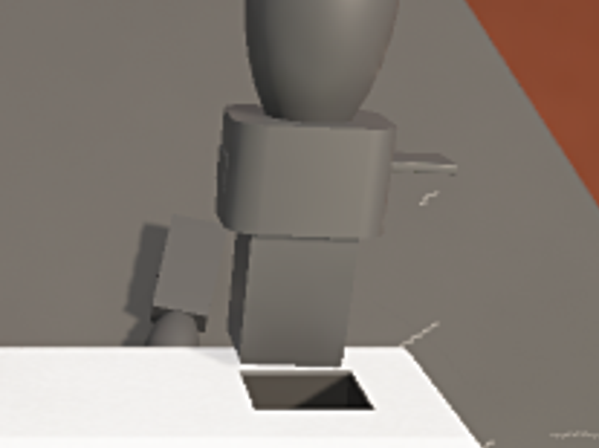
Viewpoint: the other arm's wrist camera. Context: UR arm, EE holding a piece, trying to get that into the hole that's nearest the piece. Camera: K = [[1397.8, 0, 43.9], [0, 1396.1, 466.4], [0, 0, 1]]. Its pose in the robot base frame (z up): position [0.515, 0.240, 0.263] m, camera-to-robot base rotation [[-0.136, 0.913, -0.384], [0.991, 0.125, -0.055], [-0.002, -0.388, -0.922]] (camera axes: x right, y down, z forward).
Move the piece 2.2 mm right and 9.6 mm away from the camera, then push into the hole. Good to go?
No. That move goes the wrong way. Tilt the piece's rear end 2° left, pivoting on its tip. Shift the piece 2.2 mm right and 9.6 mm toward the camera. Then guide it straight in.

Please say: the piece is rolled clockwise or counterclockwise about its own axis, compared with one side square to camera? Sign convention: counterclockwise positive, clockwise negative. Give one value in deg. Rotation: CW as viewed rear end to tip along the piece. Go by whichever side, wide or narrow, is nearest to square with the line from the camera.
11

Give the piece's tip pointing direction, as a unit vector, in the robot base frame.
[0.70, 0.05, -0.71]

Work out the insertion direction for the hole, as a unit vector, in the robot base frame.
[0.69, 0.09, -0.72]
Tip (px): (282, 350)
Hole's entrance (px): (304, 389)
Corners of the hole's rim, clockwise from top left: (240, 371), (349, 371), (373, 409), (256, 409)
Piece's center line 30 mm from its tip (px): (319, 18)

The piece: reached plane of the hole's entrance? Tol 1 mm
Yes
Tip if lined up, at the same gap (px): (304, 386)
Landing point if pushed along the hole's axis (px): (282, 354)
